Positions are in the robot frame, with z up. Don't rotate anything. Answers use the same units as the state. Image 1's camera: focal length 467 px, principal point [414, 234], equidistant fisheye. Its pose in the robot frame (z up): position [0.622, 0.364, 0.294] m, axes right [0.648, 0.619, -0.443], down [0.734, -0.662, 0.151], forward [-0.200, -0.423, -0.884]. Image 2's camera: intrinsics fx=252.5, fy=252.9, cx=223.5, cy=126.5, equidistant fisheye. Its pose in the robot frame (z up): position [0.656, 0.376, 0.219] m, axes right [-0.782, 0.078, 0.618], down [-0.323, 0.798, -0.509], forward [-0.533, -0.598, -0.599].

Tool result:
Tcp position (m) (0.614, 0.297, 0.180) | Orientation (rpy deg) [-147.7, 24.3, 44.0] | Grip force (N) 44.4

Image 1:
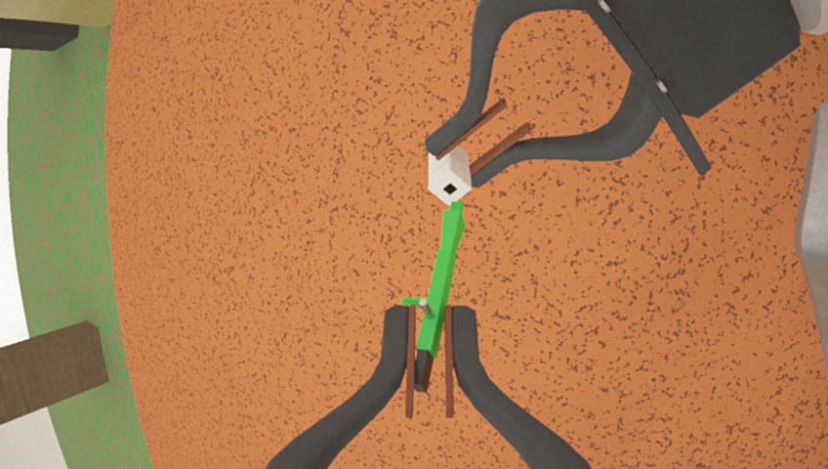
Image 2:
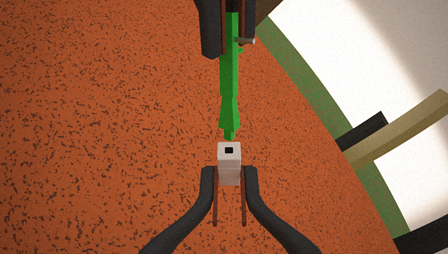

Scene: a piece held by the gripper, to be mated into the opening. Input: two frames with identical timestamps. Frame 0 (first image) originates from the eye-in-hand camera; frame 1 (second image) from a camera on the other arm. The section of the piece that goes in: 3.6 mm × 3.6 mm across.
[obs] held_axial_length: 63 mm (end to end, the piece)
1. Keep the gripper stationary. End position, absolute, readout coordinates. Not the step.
(0.614, 0.297, 0.180)
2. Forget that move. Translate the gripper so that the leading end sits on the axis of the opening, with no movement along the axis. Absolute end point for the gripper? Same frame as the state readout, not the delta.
(0.614, 0.294, 0.180)
